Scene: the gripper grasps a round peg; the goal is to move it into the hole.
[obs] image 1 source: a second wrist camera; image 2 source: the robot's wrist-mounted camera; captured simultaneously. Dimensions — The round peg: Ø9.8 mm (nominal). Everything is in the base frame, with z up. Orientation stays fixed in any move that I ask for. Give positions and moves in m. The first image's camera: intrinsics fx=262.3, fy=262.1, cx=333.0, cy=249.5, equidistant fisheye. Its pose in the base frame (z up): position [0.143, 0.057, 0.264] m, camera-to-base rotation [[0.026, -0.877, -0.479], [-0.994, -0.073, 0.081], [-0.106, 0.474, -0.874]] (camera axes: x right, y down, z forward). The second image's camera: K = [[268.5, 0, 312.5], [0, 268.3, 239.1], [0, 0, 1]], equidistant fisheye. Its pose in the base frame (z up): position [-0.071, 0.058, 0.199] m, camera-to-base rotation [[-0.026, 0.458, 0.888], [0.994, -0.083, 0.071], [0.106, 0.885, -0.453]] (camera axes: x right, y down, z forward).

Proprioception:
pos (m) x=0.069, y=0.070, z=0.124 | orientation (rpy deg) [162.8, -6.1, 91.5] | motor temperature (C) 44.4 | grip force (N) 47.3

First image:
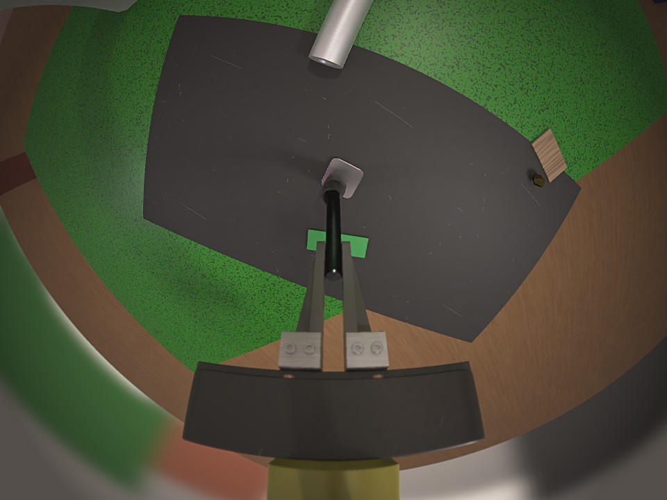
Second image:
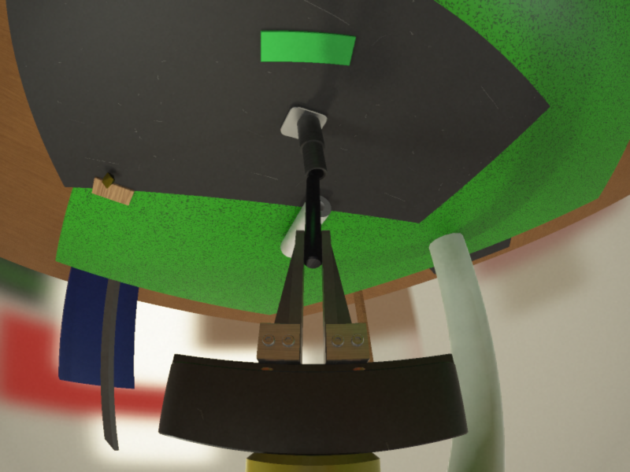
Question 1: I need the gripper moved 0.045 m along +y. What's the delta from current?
x=0.000, y=0.045, z=0.000

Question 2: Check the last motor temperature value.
44.4 C

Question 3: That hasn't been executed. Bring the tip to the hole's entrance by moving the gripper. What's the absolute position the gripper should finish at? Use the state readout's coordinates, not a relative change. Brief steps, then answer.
Now at x=0.069, y=0.070, z=0.124
Move by x=-0.004, y=0.003, z=-0.002
x: 0.069 - 0.004 = 0.065
y: 0.070 + 0.003 = 0.073
z: 0.124 - 0.002 = 0.122
So: x=0.065, y=0.073, z=0.122
